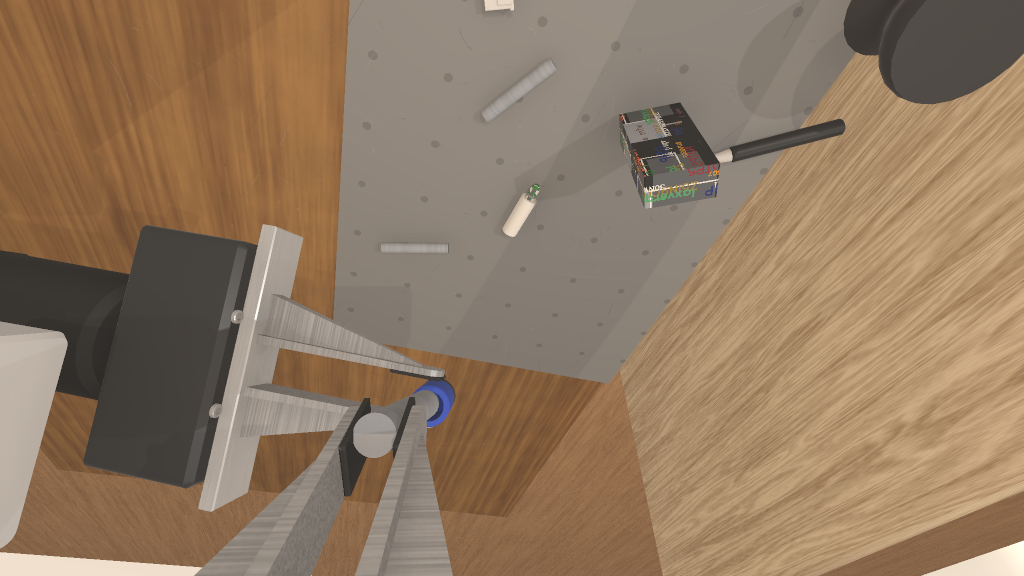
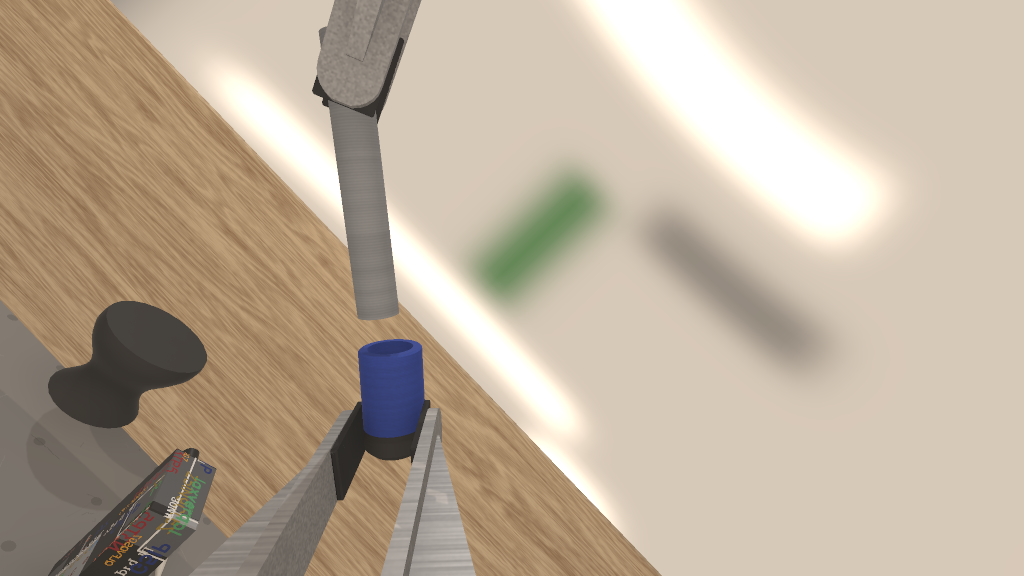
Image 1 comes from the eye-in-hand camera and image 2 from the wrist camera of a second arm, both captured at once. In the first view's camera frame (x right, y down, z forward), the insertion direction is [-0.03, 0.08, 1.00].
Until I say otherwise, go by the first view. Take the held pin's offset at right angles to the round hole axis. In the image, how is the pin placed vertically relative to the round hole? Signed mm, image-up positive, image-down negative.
+2.0 mm

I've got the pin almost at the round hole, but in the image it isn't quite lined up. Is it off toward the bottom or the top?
top

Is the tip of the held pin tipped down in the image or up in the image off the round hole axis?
down

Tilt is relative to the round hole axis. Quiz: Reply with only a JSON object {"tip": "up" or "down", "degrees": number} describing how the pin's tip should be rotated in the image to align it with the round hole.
{"tip": "up", "degrees": 3}

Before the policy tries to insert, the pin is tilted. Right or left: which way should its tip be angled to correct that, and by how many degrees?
Left, 2 degrees
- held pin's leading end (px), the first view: [425, 404]
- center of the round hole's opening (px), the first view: [428, 406]
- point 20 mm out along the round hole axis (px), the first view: [418, 418]
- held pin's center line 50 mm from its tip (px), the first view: [382, 430]
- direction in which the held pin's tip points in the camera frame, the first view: [0.00, 0.13, 0.99]
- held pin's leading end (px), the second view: [378, 314]
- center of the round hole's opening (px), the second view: [390, 347]
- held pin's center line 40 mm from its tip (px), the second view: [354, 120]
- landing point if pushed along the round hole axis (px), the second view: [380, 348]
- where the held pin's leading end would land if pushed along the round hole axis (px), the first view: [428, 400]
